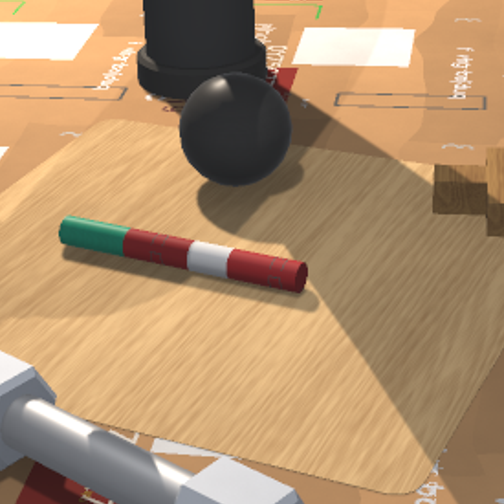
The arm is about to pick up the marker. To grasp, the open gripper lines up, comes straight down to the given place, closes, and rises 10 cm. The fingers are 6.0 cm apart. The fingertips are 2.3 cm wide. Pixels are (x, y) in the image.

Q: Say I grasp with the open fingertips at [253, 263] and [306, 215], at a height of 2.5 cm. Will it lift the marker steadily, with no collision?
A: No
